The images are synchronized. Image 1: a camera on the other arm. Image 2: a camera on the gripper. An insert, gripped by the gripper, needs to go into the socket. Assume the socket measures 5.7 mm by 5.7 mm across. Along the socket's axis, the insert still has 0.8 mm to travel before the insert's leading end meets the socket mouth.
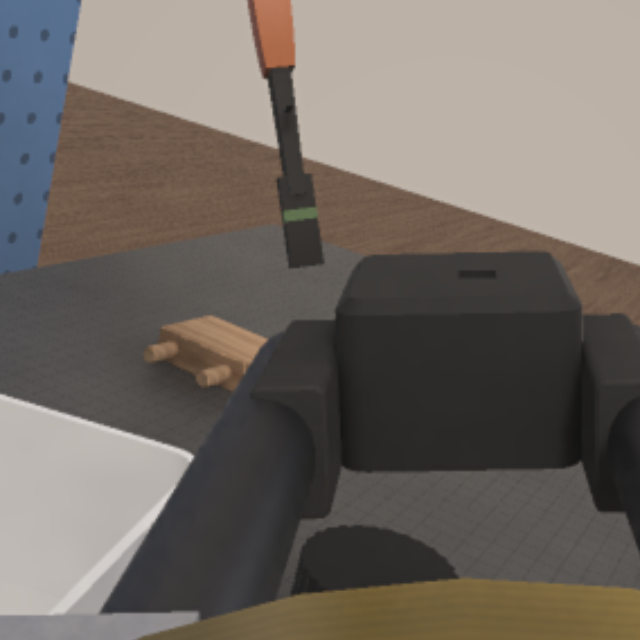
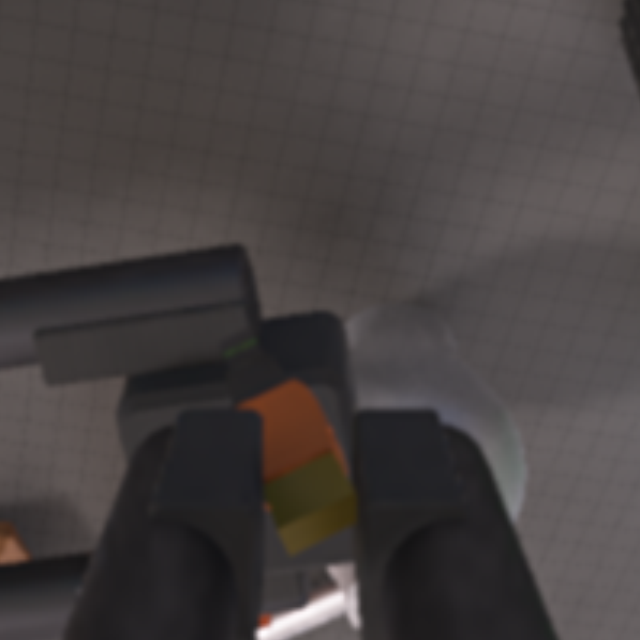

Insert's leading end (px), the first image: [306, 266]
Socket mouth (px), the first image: [477, 274]
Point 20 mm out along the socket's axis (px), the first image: [475, 141]
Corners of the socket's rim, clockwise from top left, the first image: [458, 270], [495, 270], [497, 278], [458, 278]
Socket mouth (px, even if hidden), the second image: [240, 505]
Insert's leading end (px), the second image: [240, 348]
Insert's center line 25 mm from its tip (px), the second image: [263, 397]
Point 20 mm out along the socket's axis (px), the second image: [234, 575]
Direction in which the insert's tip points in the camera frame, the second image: [-0.16, -0.27, 0.95]
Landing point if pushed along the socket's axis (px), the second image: [240, 346]
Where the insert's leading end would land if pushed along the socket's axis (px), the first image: [306, 271]
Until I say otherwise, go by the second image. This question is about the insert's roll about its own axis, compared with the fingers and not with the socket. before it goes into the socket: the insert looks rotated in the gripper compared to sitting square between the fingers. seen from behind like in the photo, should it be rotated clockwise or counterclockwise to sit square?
clockwise
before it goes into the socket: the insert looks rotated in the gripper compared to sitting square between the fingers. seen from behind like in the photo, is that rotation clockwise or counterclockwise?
counterclockwise
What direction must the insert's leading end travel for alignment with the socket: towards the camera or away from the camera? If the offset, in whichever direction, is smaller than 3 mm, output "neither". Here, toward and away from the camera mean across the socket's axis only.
Away
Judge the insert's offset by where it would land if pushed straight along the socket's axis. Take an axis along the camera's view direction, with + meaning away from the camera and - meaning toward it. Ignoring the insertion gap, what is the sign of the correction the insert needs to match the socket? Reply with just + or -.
+
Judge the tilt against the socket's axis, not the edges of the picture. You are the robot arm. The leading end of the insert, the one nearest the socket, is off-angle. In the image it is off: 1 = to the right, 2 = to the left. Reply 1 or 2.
2
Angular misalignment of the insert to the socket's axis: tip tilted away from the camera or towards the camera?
Away
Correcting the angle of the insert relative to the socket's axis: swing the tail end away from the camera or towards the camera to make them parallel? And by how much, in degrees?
10 degrees away
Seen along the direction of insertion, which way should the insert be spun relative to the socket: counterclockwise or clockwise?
It should be spun clockwise.
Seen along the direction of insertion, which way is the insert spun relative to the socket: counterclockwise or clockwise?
It's spun counterclockwise.
